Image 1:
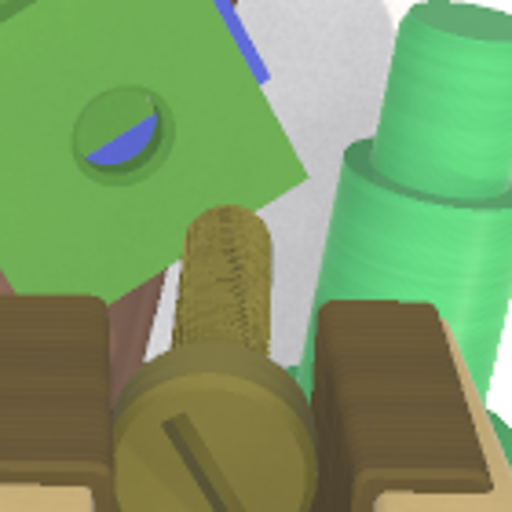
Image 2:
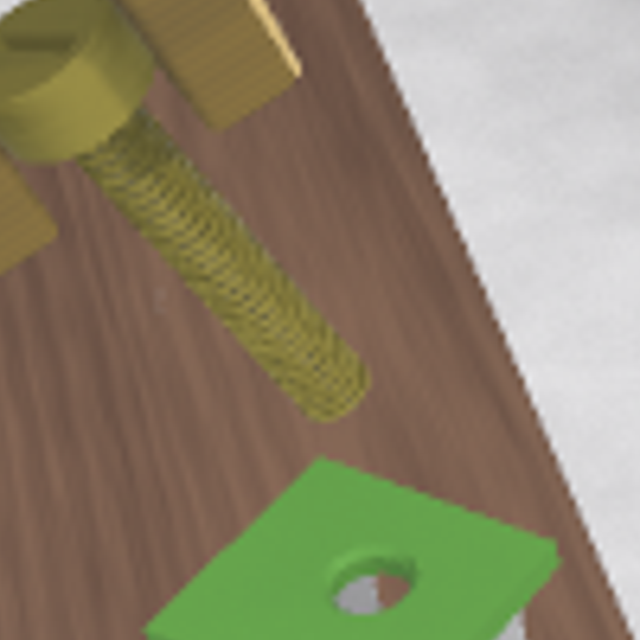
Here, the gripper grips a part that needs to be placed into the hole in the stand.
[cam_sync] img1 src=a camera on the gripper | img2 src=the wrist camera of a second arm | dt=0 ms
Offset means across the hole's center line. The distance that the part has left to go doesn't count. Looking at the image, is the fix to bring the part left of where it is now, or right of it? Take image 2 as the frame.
The fix is to bring it left.
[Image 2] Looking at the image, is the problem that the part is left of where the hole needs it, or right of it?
It's right of it.
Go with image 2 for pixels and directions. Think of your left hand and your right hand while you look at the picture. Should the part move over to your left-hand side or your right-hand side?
It should move over to the left-hand side.
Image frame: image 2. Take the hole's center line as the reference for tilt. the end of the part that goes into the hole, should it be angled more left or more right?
left
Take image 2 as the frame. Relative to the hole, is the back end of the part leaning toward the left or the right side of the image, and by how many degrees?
Toward the left side, 22 degrees
